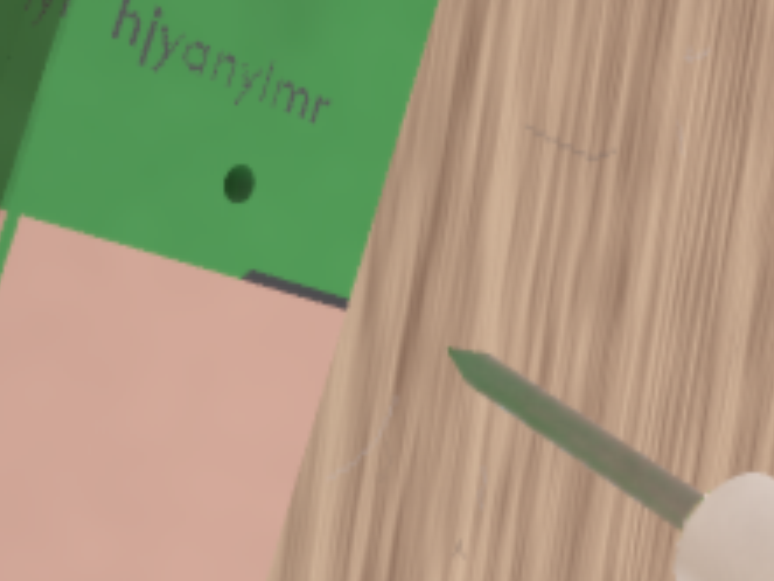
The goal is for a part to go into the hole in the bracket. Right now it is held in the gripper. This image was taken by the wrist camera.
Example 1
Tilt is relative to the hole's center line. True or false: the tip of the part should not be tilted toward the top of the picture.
True
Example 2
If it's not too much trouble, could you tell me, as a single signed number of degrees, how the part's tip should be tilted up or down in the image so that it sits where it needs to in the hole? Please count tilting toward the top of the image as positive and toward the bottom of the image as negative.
-12°
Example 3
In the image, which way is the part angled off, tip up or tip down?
Tip up
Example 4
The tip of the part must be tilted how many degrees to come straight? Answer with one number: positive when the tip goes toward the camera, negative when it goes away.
+14°
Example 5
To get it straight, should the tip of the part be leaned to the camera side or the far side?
Lean it 14° to the camera side.
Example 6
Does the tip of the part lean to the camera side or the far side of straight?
It leans to the far side, by 14°.
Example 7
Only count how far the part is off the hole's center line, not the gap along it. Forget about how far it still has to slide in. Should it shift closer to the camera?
No
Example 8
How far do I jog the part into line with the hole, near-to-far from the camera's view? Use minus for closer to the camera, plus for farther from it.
+1.0 mm
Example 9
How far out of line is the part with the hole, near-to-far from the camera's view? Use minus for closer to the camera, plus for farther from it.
-1.0 mm
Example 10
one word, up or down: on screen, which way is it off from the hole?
down
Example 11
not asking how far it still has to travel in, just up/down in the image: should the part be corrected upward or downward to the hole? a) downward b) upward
b
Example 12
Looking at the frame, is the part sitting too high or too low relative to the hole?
Too low
